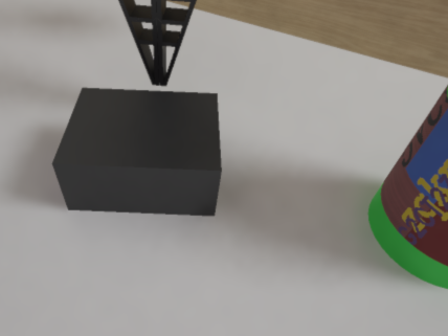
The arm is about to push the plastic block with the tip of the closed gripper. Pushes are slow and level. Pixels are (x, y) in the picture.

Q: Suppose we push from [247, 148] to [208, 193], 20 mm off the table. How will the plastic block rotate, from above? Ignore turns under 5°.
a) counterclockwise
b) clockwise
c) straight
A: b
